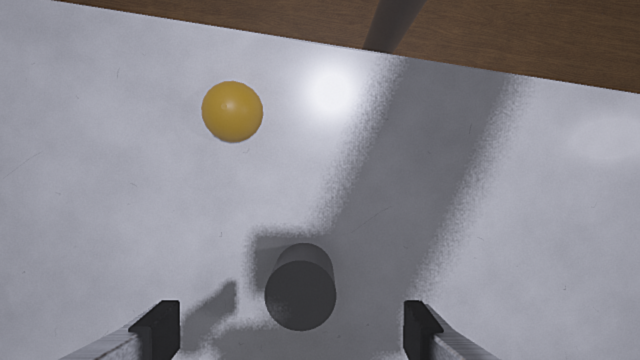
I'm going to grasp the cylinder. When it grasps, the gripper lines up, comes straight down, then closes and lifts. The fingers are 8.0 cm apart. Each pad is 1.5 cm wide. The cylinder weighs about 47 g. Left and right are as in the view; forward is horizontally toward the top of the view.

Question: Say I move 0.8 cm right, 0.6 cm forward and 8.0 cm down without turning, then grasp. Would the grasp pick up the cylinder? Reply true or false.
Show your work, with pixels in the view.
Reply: Open fingertips: [251, 248] and [380, 248]
Their height above the table: 2.2 cm
Way in: clear.
The fingers overlap it by 1.8 cm from their tips.
They only catch its edge, so the first finger pushes it aside.
Answer: false
